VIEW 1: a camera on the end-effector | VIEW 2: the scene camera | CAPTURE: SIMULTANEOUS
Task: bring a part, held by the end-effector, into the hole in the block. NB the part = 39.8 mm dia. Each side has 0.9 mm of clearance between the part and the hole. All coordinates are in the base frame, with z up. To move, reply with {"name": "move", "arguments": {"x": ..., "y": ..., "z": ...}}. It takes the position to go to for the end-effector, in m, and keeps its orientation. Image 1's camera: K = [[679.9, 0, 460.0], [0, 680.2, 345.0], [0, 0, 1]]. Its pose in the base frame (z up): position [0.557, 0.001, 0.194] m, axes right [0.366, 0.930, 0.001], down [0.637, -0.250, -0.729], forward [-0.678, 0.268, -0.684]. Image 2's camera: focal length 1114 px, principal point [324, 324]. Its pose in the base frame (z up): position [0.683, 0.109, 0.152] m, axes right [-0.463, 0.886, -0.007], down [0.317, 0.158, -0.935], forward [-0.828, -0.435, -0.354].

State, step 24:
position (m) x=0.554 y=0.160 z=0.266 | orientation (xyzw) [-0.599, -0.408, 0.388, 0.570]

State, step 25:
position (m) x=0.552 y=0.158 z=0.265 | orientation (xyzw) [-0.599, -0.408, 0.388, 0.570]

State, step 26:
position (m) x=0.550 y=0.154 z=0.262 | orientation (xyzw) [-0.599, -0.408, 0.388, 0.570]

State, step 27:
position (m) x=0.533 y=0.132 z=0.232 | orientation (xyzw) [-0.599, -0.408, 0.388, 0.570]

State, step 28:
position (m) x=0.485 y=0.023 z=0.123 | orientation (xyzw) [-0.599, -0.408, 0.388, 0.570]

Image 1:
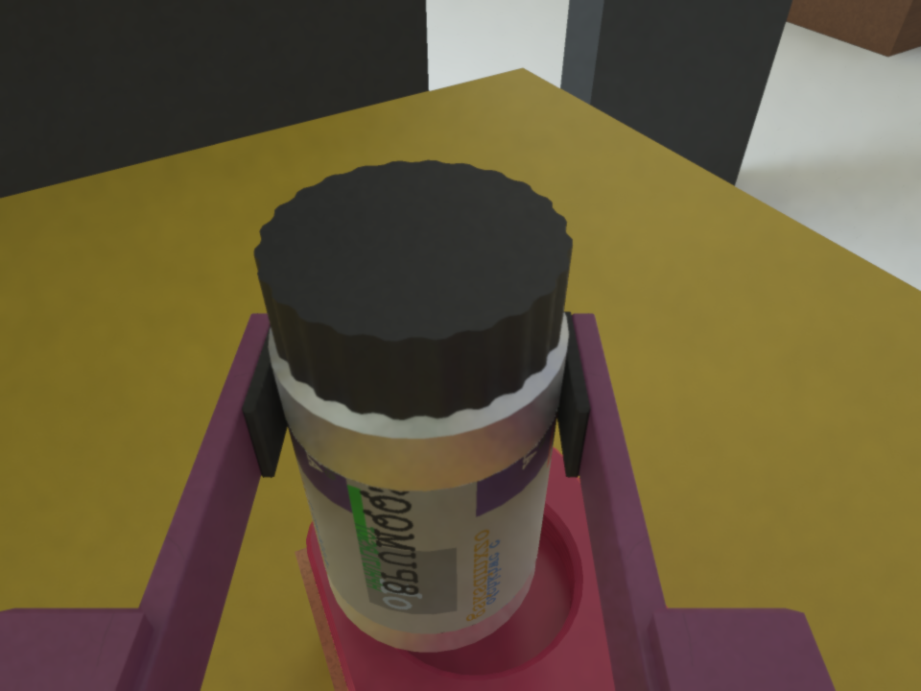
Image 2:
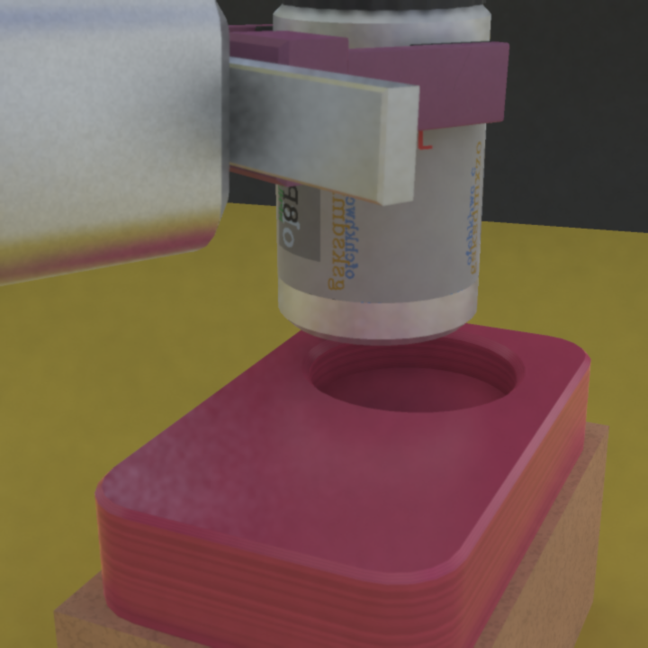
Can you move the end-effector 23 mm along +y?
{"name": "move", "arguments": {"x": 0.485, "y": 0.046, "z": 0.123}}
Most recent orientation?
[-0.599, -0.408, 0.388, 0.570]
